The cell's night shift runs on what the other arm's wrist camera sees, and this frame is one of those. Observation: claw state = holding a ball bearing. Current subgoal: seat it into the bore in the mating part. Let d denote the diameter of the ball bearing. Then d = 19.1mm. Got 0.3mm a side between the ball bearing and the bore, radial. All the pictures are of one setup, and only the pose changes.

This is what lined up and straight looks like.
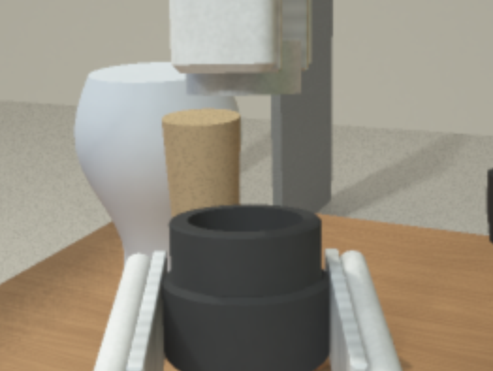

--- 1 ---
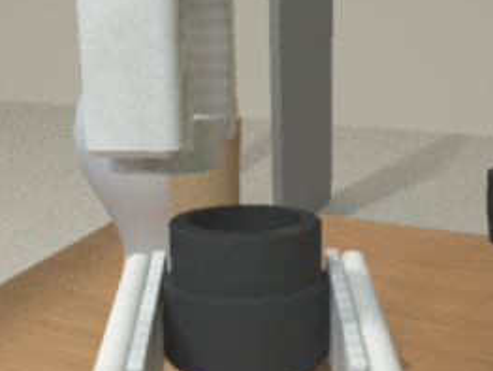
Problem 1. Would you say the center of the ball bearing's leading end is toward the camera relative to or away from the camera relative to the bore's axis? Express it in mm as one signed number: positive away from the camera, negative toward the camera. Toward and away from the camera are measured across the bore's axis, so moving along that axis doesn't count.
+3
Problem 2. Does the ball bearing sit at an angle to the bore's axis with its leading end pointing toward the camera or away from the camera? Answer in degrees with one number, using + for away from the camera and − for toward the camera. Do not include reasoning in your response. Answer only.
0
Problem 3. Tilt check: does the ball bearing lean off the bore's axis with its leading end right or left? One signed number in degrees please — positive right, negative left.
+1

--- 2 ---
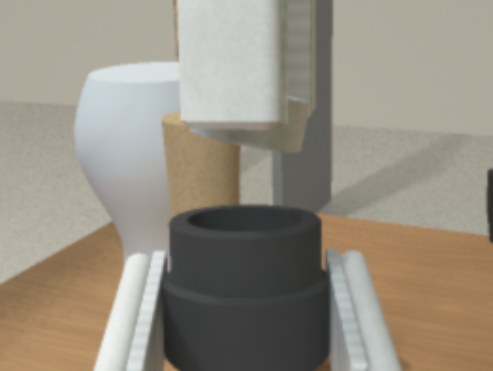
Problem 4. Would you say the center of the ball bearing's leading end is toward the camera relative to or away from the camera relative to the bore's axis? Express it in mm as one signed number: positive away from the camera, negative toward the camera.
+2
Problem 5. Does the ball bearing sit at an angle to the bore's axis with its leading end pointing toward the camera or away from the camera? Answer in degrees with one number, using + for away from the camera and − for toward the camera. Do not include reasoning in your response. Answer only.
0
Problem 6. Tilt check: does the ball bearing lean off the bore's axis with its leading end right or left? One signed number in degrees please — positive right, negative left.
-12

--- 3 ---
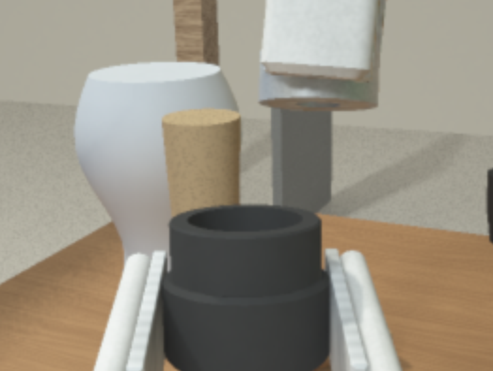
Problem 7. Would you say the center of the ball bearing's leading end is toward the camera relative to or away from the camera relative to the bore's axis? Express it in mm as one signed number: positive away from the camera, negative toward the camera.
-3
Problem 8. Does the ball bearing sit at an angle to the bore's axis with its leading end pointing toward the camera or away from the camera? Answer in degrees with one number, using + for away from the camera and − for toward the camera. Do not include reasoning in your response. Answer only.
-10
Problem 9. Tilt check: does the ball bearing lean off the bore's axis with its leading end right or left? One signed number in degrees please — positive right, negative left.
-2

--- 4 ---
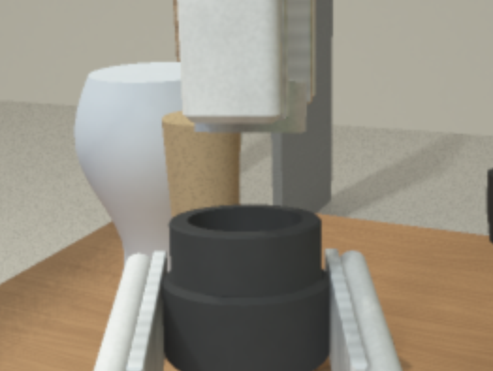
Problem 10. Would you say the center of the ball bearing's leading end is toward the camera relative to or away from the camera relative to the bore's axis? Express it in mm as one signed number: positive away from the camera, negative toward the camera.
+4
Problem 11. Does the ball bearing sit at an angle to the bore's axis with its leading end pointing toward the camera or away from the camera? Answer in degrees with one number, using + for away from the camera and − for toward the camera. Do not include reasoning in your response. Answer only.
-4
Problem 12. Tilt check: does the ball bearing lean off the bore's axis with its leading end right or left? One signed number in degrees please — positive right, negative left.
-1
